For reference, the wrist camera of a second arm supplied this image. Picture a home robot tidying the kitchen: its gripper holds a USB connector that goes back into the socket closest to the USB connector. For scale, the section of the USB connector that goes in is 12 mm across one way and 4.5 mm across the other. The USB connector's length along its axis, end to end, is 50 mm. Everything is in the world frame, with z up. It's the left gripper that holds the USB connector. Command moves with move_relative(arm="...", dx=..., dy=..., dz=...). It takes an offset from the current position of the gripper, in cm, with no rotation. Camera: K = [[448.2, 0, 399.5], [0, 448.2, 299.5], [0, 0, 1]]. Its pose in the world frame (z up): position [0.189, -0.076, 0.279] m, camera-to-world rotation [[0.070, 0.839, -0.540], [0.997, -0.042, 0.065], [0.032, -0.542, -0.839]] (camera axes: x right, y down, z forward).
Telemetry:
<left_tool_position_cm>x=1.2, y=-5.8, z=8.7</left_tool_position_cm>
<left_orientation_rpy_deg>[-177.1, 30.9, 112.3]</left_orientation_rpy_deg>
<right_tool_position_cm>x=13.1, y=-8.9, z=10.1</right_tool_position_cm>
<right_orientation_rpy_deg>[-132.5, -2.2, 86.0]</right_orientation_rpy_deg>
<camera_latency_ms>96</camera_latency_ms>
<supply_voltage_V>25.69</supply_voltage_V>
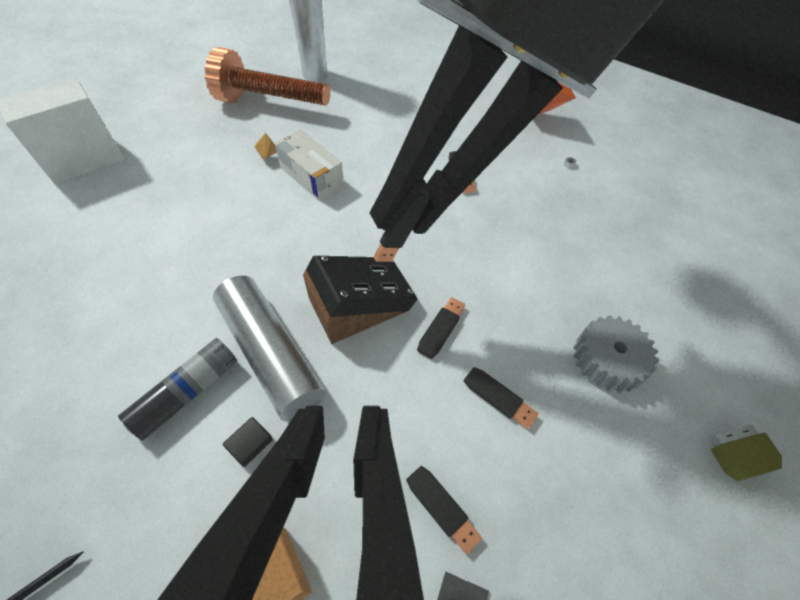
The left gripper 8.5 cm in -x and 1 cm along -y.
move_relative(arm="left", dx=-8.5, dy=-1.0, dz=0.0)
